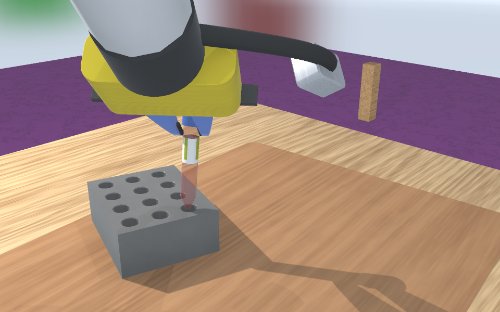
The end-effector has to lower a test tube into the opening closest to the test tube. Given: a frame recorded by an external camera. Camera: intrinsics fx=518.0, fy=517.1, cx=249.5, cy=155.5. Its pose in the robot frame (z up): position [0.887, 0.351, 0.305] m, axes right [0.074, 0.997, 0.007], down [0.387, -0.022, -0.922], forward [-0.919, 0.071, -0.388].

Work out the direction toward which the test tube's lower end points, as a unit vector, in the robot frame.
[0.10, -0.08, -0.99]
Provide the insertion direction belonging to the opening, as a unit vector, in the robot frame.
[0.00, 0.00, -1.00]
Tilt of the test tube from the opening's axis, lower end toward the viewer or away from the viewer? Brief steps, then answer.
If it were straight, the test tube would be seen about 62° from end-on
It's seen about 67° from end-on
Its rear end leans 67 - 62 = 5° away from the viewer, so its lower end points toward the viewer
So: toward
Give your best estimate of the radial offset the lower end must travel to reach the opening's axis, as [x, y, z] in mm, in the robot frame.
[-4.9, 1.6, 0.0]
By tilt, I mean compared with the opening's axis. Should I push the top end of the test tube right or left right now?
Left
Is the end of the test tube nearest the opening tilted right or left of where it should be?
left
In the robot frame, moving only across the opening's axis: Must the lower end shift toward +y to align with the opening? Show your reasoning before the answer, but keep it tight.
Move to the right ≈ 1.8 mm, along [-0.06, 1.00, 0.00]
Move away from the viewer ≈ 4.9 mm, along [-1.00, -0.06, 0.00]
y: 1.8 × 1.0 + 4.9 × -0.06 = 1.5 mm
So: yes
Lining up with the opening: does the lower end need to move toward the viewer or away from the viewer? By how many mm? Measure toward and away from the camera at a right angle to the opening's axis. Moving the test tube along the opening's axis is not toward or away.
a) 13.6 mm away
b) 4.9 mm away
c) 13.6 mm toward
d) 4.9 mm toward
b
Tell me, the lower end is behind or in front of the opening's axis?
in front
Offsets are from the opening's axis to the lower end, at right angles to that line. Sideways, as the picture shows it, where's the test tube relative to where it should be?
Too far left
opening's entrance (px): (189, 207)
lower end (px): (187, 208)
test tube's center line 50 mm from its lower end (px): (189, 161)
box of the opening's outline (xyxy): [181, 203, 197, 211]
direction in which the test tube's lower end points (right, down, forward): [-0.08, 0.95, 0.29]
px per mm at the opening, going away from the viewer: 0.5
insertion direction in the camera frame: [-0.01, 0.92, 0.39]
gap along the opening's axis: 1.6 mm
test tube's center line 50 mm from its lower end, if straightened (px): (185, 163)
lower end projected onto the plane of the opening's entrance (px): (187, 210)
